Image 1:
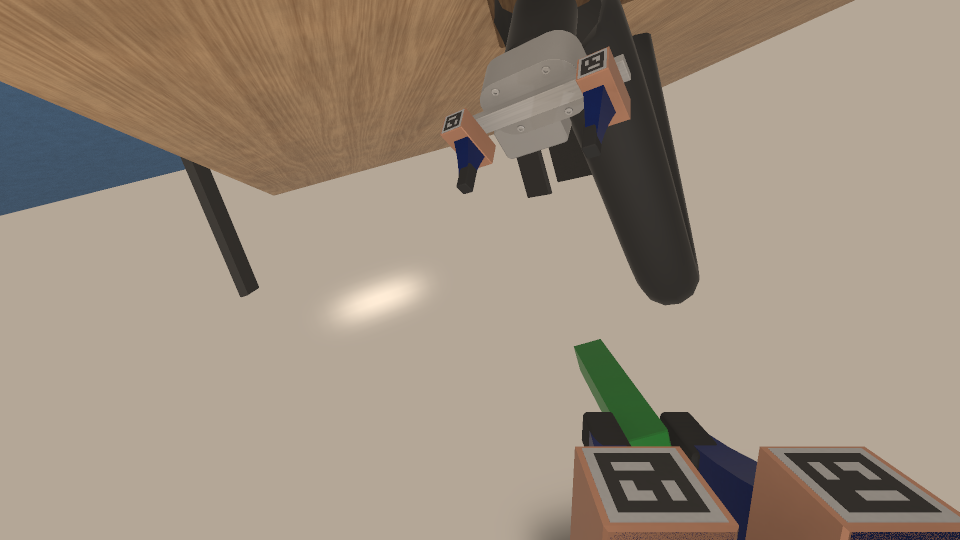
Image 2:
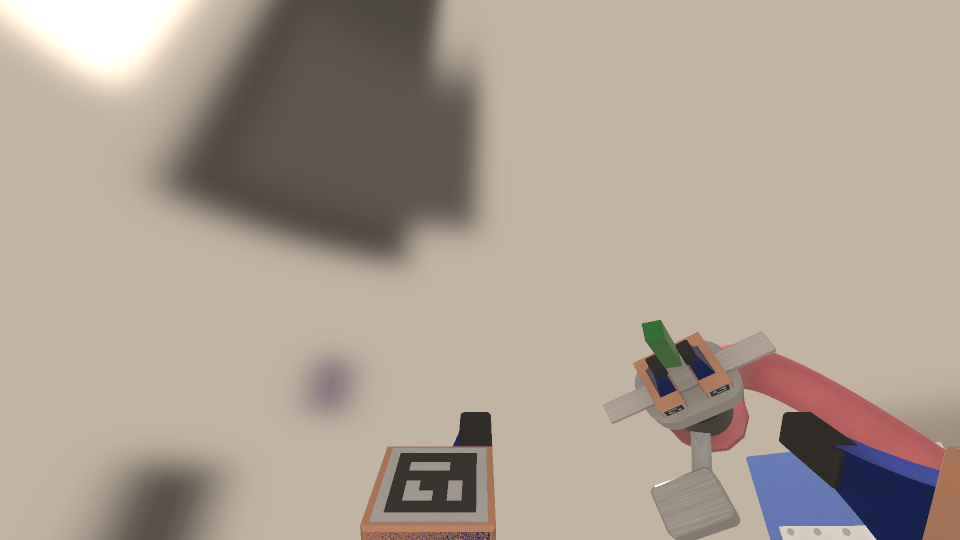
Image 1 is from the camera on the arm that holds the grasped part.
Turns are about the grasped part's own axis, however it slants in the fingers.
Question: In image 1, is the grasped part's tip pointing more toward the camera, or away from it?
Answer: Away
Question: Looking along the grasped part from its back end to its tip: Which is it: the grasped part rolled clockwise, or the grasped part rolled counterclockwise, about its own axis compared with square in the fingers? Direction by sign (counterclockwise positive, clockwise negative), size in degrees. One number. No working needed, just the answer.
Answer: 17
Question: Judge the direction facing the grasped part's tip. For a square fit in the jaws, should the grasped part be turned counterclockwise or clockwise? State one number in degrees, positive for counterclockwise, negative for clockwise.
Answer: 17
